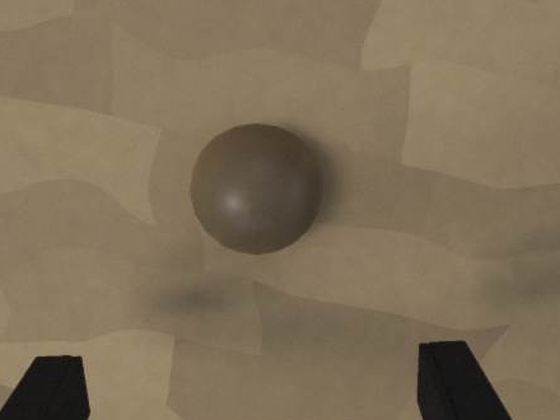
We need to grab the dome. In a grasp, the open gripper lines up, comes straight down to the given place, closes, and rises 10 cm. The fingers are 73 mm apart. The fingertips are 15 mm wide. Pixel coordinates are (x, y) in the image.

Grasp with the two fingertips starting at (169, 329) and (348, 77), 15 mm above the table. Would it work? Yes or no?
No
